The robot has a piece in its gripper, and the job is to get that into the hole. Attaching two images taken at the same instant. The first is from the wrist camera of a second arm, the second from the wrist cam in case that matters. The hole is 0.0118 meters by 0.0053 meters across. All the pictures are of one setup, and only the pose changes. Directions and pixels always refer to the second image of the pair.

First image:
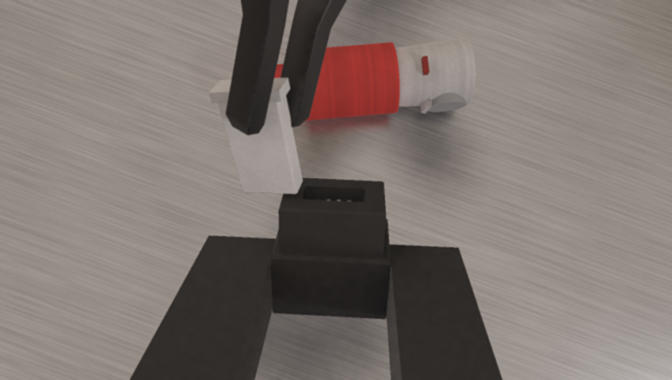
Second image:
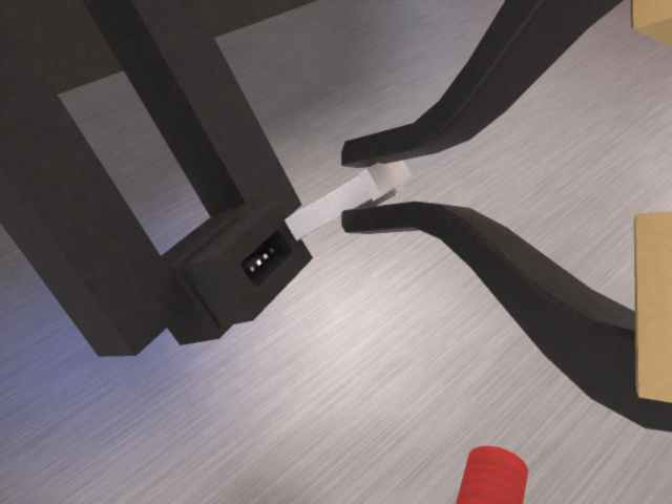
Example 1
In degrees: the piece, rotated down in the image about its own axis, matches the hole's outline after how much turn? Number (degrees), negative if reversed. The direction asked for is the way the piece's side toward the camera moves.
+10
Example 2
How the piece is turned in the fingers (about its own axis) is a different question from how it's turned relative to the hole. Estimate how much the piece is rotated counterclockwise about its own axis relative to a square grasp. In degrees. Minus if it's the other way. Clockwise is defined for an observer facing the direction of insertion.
+24
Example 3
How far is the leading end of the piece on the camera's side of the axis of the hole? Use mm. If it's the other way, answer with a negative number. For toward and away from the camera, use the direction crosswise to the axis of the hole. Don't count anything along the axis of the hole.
-11
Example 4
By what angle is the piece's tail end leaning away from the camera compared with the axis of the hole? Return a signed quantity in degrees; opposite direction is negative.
+6
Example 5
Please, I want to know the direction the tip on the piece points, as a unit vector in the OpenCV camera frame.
[-0.71, 0.36, 0.60]
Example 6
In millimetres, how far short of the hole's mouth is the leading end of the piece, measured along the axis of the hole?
1 mm

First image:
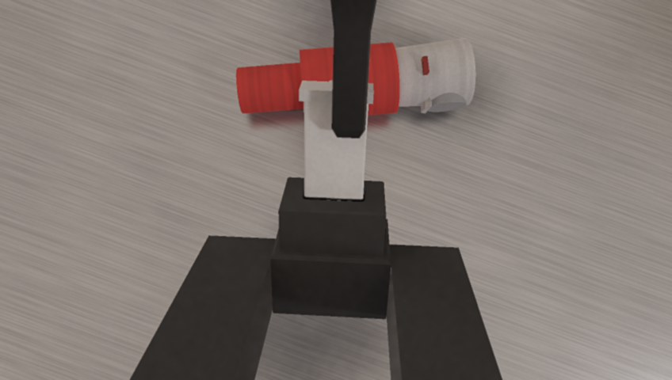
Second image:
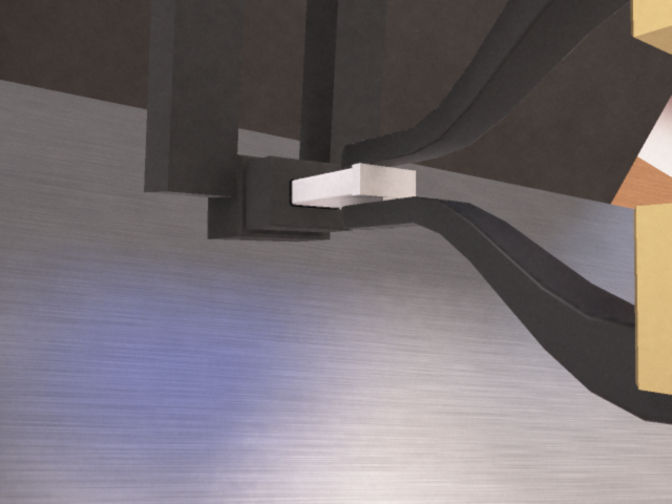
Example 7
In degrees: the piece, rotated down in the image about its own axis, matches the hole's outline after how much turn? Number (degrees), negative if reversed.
0
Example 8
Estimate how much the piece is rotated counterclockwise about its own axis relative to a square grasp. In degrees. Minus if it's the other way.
0
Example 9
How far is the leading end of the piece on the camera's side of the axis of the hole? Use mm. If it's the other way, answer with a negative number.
0
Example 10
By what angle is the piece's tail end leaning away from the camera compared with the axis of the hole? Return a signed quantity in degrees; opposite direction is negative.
0
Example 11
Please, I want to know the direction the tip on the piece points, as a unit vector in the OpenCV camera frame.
[-0.61, 0.02, 0.79]
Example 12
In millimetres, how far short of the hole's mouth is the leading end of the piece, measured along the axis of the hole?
0 mm

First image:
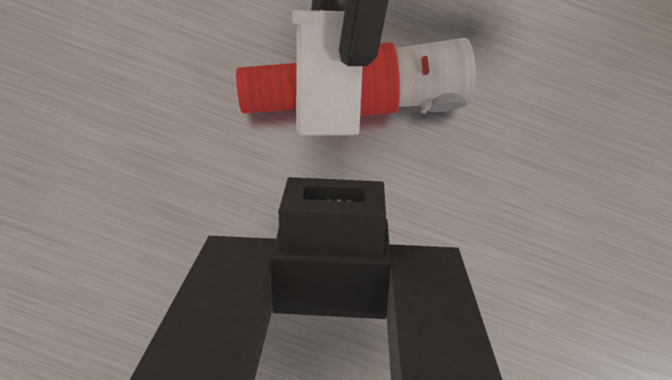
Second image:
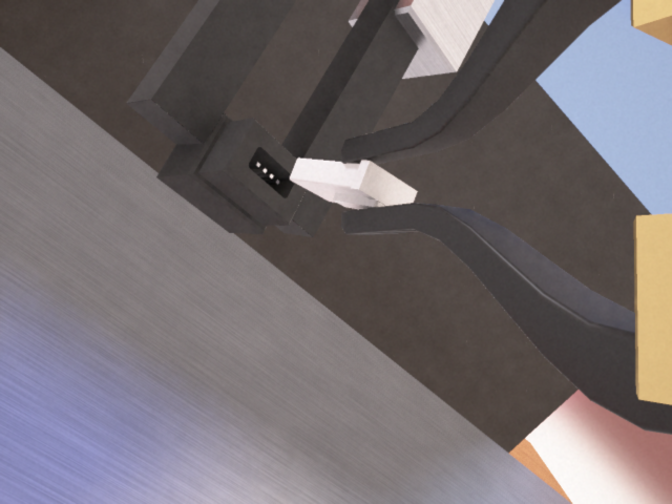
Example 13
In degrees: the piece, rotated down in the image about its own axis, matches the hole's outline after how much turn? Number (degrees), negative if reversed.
-12
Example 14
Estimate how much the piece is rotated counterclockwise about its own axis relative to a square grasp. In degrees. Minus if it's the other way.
-19
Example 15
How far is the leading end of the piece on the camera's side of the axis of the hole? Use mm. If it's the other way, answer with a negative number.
0
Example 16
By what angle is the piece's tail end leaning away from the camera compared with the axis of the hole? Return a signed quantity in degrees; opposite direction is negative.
-5
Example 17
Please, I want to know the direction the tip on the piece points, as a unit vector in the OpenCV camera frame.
[-0.63, -0.17, 0.76]
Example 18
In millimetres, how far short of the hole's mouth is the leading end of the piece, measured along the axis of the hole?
12 mm

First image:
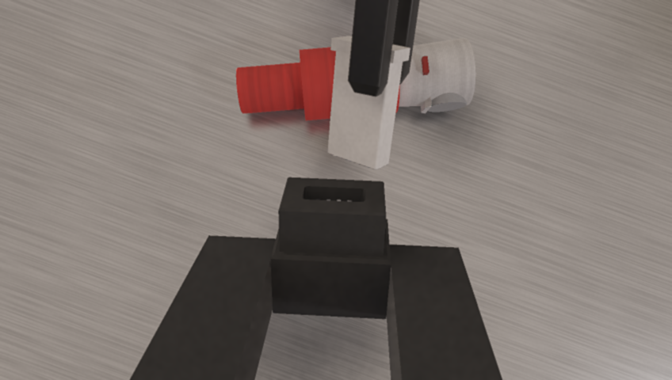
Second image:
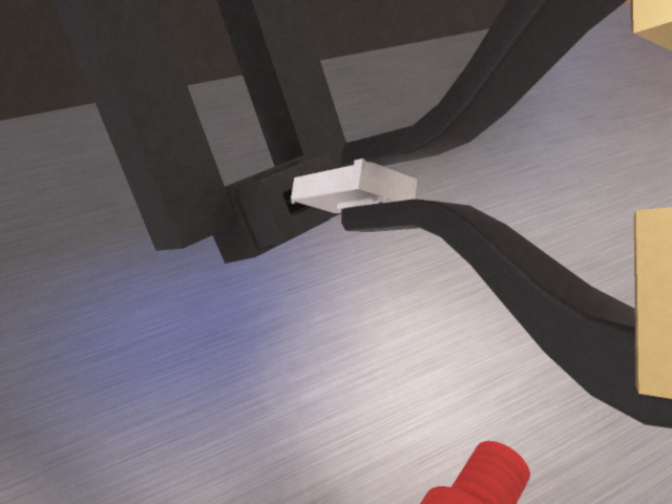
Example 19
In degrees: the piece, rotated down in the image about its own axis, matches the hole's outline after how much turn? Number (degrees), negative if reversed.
+34
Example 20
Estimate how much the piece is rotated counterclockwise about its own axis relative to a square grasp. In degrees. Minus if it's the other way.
-10
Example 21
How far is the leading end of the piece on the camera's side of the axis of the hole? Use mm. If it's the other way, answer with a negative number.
+4
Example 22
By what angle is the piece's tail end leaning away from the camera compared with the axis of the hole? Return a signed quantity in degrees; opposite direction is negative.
-3
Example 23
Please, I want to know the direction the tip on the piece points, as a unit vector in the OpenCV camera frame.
[-0.61, 0.02, 0.79]
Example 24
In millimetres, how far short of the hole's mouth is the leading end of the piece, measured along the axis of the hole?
7 mm

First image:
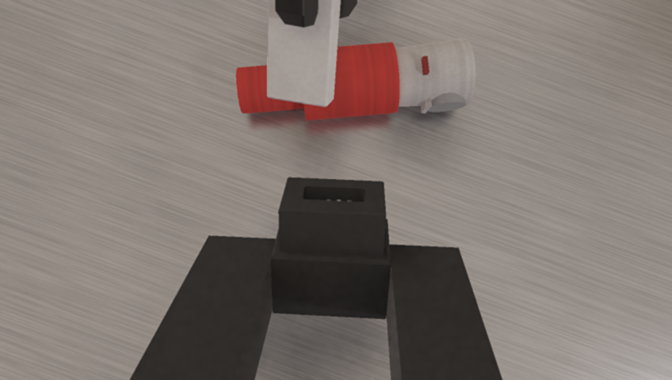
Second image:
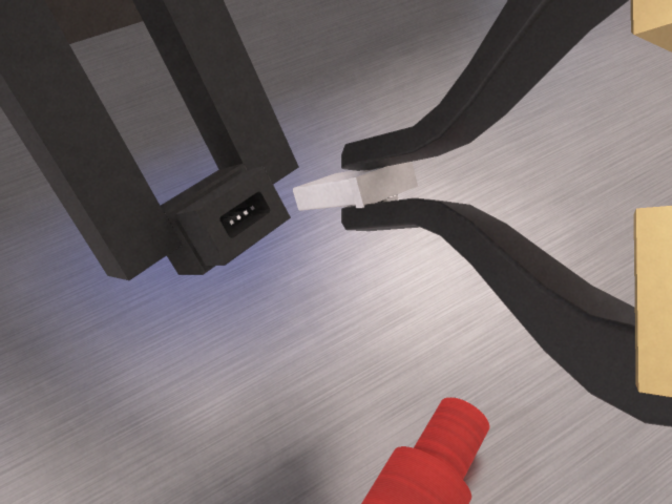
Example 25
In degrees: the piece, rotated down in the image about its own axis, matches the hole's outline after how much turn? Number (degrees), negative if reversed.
+13
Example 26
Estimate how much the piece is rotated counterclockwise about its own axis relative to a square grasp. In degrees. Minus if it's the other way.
+20
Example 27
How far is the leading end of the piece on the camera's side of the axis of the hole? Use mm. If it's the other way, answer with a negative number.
-6
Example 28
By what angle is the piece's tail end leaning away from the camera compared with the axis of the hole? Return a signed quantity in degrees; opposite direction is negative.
-2
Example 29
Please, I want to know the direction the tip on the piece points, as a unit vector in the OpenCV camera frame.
[-0.58, 0.00, 0.82]
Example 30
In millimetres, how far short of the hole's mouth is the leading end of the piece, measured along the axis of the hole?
19 mm
